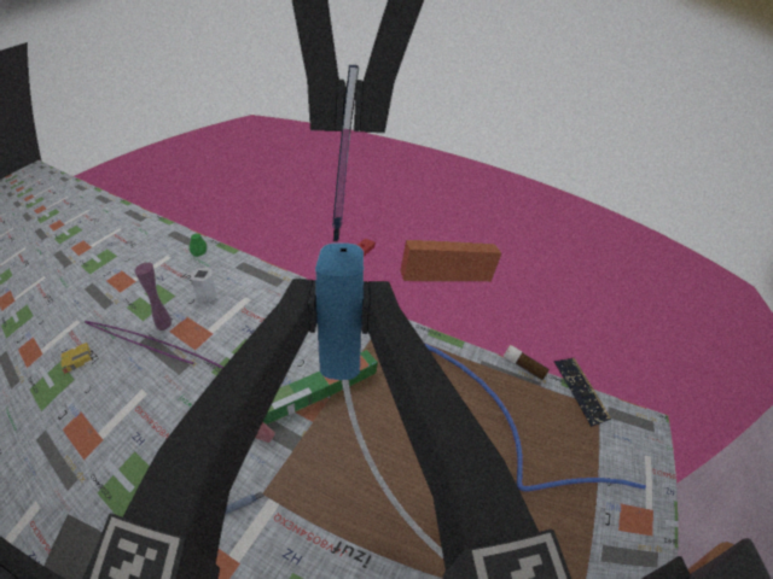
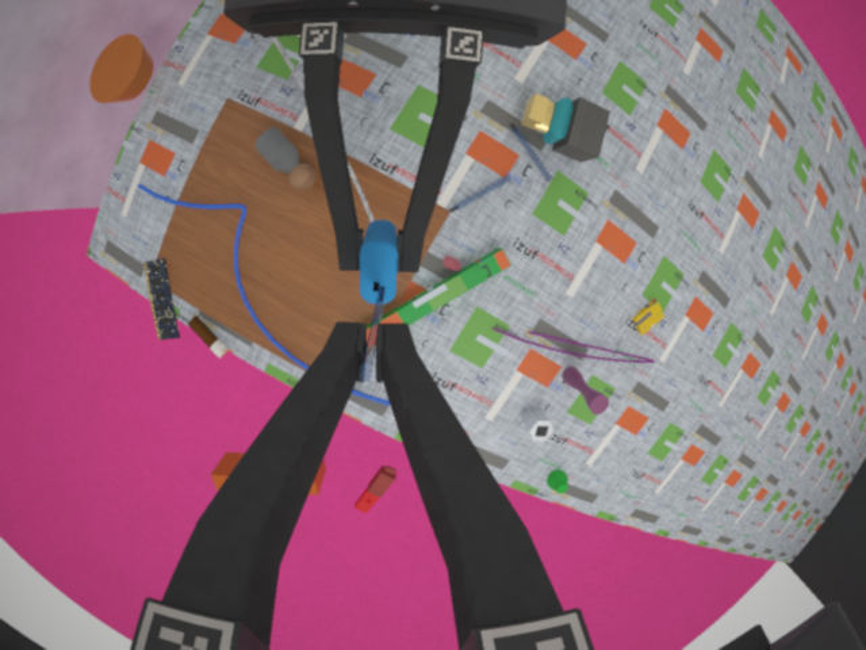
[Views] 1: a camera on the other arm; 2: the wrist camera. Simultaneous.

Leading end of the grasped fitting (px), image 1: [336, 240]
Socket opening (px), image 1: [343, 249]
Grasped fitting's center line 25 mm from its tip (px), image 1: [341, 175]
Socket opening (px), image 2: [376, 286]
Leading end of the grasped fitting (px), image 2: [382, 289]
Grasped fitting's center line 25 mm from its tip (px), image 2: [377, 314]
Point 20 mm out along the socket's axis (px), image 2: [374, 304]
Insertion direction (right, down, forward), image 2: [-0.10, -0.45, 0.89]
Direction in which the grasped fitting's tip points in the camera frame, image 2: [-0.04, -0.45, 0.89]
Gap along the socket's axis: 4 mm
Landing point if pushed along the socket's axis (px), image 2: [382, 286]
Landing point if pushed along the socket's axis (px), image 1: [336, 249]
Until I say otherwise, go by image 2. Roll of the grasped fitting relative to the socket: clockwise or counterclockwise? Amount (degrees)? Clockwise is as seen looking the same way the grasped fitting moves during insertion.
Hard to tell from this view: probably between 28° clockwise and 14° counterclockwise. A closer look or another angle would help.
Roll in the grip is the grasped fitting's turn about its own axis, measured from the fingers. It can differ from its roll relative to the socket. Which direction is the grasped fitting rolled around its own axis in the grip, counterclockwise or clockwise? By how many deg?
Can't tell exactly from this view: somewhere between 41° clockwise and 1° counterclockwise. A closer look or another angle would help.
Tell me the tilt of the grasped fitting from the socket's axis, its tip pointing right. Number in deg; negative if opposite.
3
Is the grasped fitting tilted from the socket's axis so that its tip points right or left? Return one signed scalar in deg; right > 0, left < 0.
3
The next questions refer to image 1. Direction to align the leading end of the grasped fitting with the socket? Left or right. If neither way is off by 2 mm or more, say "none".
Right
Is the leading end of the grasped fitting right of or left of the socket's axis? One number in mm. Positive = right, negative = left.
-3
